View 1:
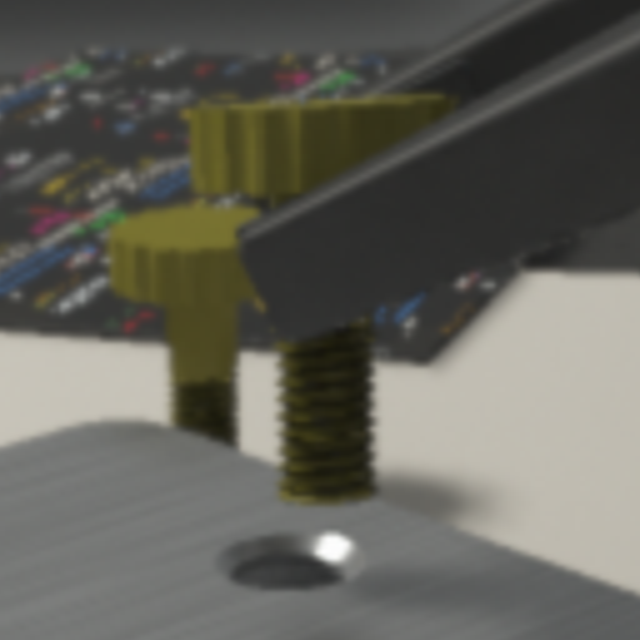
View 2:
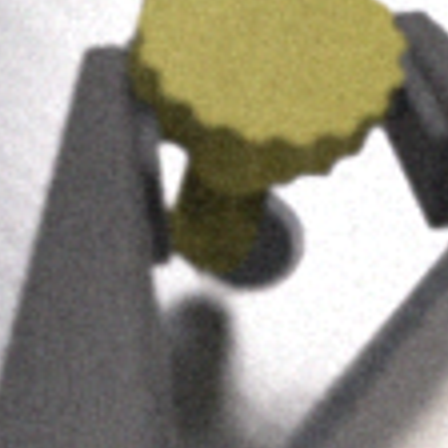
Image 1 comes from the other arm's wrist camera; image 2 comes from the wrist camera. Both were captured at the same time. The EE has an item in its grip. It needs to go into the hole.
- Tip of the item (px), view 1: (327, 496)
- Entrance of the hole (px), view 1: (289, 561)
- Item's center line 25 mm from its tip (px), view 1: (322, 155)
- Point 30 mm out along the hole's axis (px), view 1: (287, 178)
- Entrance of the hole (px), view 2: (244, 238)
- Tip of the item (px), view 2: (208, 236)
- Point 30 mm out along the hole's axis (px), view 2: (250, 47)
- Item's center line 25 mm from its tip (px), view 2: (261, 62)
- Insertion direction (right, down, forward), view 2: [0.04, 0.58, 0.82]
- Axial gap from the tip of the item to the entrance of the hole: 7 mm
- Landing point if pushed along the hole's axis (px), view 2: (209, 271)
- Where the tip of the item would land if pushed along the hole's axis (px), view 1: (327, 579)

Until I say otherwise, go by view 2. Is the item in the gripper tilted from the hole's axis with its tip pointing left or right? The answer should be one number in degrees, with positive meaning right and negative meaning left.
-9.3

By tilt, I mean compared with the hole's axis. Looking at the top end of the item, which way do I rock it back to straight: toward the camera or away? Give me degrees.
Toward the camera, 2.4°

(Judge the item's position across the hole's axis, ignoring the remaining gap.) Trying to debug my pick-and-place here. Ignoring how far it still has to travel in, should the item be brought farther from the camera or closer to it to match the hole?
Farther

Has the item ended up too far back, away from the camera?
No

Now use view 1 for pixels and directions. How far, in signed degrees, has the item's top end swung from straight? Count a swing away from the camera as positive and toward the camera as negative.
+9.5°

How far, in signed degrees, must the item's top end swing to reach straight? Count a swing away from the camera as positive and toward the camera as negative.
-9.5°
